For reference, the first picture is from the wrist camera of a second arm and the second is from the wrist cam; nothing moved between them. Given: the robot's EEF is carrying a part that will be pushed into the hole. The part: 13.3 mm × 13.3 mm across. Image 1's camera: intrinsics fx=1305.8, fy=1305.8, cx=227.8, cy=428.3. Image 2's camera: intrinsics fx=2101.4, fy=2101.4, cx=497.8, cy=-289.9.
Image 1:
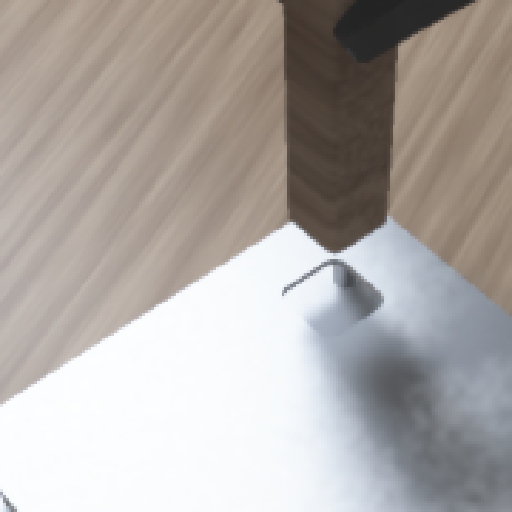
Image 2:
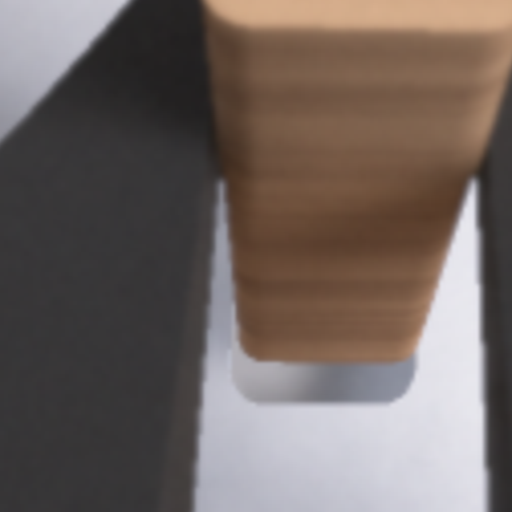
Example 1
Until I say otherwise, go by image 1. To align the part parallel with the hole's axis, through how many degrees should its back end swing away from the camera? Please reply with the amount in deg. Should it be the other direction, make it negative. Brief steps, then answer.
If it were straight, the part would be seen about 43° from end-on
It's seen about 44° from end-on
Its back end leans 44 - 43 = 1° away from the camera, so its bottom points towards the camera
So: -1
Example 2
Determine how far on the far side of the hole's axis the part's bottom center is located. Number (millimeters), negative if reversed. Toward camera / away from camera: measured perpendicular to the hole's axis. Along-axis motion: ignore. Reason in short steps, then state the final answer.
Bottom at (337, 217), hole at (332, 297)
Gap along the axis ≈ 20.2 mm
Pushed straight in, it lands at (334, 293)
Its miss has a component of 4.2 px away from the camera
Scale that way ≈ 4.16 px/mm
Offset = 4.2 / 4.16 = 1.0 mm
So: +1.0
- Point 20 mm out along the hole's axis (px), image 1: (335, 222)
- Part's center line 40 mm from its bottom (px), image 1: (341, 26)
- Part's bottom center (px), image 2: (331, 269)
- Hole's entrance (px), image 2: (324, 309)
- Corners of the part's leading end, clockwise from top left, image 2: (244, 179), (421, 181), (420, 363), (236, 362)
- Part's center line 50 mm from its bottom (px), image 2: (351, 70)
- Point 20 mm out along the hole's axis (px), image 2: (325, 257)
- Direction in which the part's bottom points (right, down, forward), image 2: [-0.09, 0.45, 0.89]
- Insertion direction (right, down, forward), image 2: [-0.08, 0.45, 0.89]
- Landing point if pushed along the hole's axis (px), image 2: (330, 321)
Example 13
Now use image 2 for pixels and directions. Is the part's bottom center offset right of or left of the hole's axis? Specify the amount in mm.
Right, 0.5 mm
